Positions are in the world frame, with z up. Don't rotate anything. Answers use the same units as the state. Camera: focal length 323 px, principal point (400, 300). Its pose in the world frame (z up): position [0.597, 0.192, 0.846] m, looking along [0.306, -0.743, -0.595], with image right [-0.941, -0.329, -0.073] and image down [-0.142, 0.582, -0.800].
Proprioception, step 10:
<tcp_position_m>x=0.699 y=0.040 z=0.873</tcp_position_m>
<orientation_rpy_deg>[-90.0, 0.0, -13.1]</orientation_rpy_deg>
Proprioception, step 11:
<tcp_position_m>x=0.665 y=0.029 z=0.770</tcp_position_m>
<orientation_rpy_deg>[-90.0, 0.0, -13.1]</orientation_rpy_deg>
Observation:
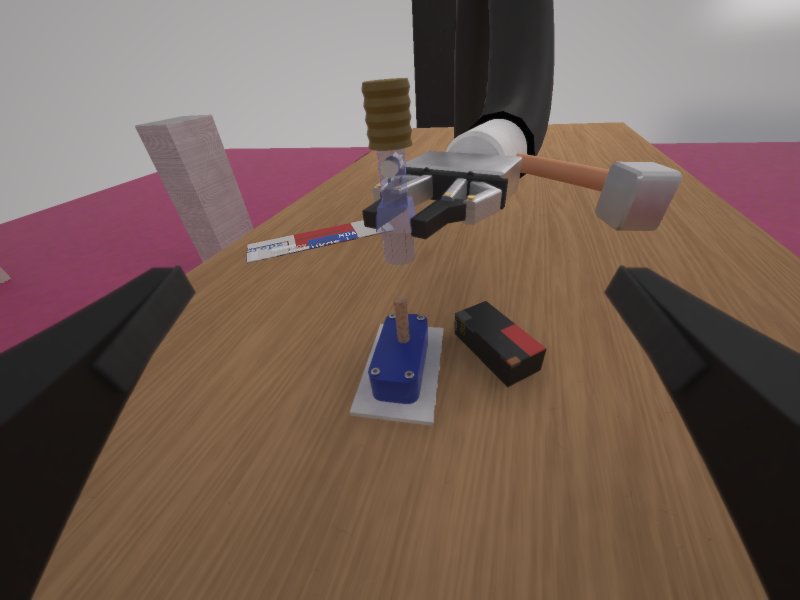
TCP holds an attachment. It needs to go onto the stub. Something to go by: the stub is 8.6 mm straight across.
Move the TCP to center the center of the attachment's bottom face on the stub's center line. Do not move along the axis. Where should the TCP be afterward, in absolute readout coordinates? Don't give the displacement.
x=0.664 y=0.037 z=0.770

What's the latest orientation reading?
[-90.0, 0.0, -13.1]
